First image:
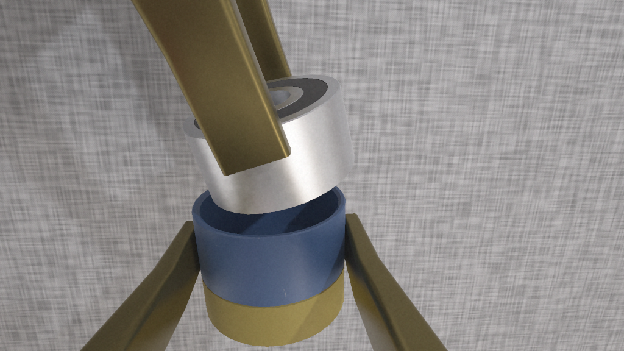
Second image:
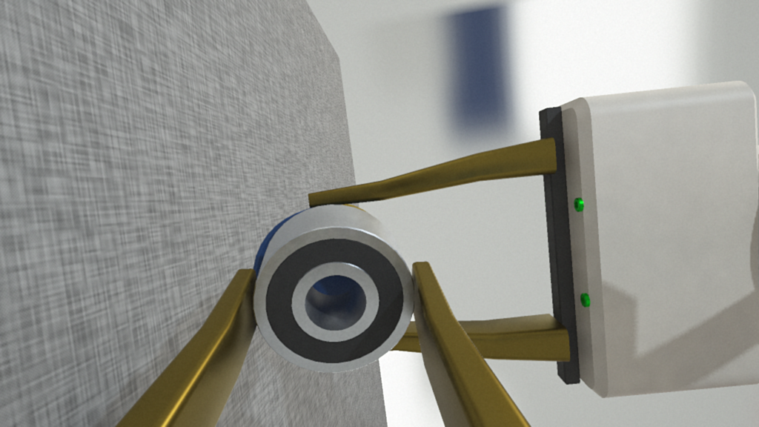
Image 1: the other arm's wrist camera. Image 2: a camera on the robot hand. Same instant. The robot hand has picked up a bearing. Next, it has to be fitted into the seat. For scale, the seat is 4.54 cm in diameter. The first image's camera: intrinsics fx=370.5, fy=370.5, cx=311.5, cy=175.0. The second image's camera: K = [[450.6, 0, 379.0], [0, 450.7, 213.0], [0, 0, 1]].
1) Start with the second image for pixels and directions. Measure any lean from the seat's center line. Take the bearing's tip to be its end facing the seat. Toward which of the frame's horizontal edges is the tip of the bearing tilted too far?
Toward the top edge

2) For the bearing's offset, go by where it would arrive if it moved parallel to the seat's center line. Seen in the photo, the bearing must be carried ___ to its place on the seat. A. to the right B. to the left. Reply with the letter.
B

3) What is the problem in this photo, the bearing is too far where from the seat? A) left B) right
B

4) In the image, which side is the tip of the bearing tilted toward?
Left

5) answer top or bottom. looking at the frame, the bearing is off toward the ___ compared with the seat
top

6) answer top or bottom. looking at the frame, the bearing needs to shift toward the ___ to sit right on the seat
bottom

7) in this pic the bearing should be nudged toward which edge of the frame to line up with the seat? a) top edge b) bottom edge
b
